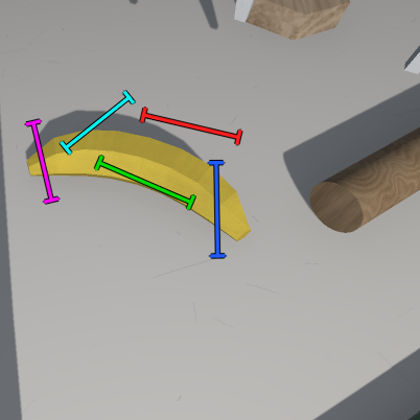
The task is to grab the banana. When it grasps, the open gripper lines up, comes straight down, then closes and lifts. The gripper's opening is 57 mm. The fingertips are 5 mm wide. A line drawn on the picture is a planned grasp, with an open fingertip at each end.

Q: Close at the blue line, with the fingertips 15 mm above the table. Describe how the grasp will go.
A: It slips out of the fingers as they lift.
